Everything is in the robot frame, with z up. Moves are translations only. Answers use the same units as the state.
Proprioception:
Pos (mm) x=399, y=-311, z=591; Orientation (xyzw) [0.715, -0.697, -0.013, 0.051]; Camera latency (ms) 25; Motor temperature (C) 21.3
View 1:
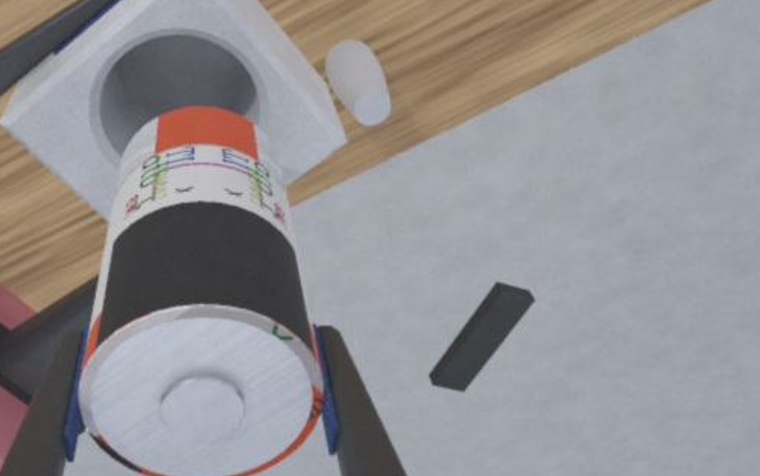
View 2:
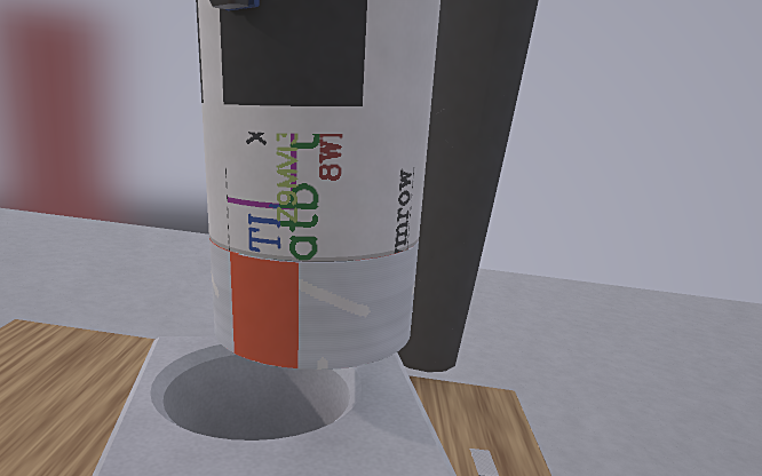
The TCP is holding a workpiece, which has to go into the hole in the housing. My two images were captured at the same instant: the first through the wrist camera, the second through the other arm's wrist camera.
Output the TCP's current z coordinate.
591 mm
